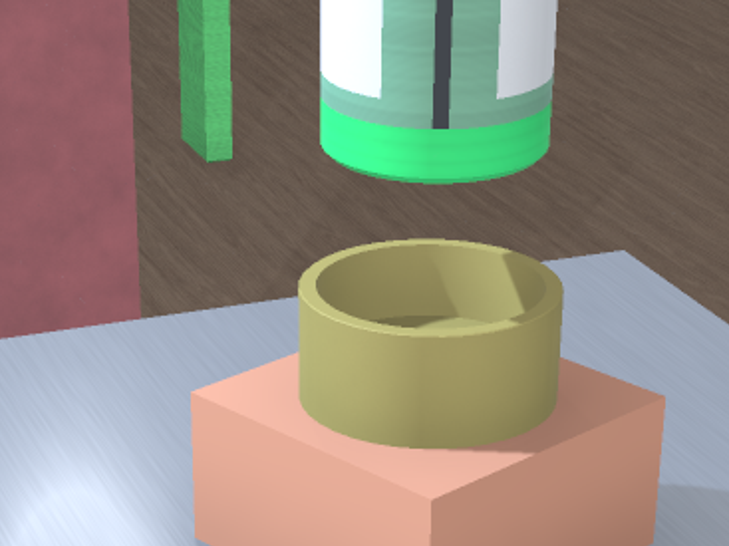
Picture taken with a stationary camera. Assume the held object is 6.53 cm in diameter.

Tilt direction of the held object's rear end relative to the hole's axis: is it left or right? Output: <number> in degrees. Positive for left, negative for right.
0
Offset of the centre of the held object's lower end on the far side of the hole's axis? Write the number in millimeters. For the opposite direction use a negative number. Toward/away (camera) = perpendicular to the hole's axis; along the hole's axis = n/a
0.1
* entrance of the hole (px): (430, 284)
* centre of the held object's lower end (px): (434, 148)
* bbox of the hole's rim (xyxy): [316, 244, 545, 328]
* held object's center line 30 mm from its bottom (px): (437, 43)
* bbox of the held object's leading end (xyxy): [328, 116, 541, 183]
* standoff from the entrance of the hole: 41.2 mm
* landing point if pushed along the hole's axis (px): (430, 284)
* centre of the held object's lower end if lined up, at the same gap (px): (434, 148)
